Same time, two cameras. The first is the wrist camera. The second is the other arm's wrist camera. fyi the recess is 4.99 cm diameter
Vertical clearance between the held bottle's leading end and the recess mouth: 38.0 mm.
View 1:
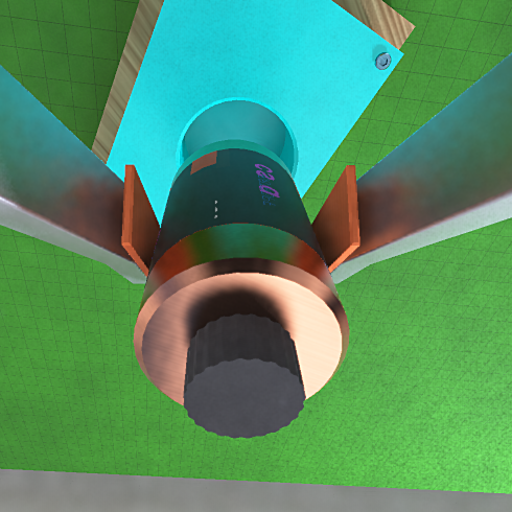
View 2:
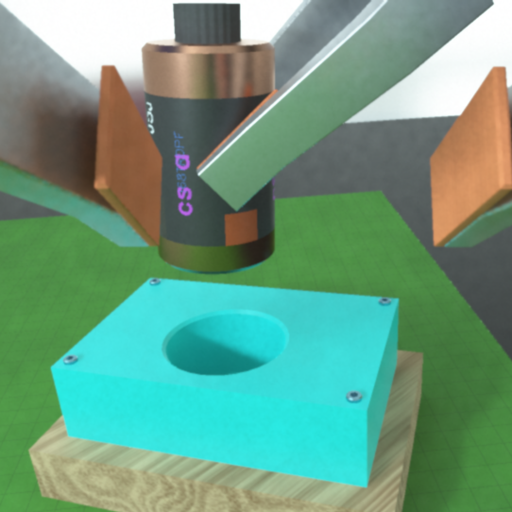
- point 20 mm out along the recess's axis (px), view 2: [221, 296]
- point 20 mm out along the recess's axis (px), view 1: [238, 183]

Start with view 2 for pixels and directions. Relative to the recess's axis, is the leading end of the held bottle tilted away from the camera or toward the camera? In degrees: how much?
0.0°

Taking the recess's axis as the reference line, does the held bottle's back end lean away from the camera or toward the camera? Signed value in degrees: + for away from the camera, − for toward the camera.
0.0
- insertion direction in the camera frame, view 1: [-0.01, -0.65, 0.76]

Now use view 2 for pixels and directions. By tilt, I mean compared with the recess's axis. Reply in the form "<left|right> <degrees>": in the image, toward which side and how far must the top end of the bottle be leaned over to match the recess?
left 3.4

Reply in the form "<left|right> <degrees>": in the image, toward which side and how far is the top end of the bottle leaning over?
right 3.4

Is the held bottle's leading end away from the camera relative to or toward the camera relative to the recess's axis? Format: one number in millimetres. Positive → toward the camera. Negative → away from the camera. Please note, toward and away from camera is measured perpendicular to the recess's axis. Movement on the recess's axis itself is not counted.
-3
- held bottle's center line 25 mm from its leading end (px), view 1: [234, 236]
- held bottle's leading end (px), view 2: [217, 252]
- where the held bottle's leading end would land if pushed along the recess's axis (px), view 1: [231, 162]
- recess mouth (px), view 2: [225, 339]
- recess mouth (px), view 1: [237, 163]
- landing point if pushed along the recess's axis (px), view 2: [226, 336]
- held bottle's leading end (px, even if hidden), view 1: [232, 203]
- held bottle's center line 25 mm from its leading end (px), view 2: [214, 191]

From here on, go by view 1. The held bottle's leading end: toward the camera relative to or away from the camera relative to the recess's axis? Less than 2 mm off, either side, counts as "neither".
neither

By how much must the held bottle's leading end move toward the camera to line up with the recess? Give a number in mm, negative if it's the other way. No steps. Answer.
-1
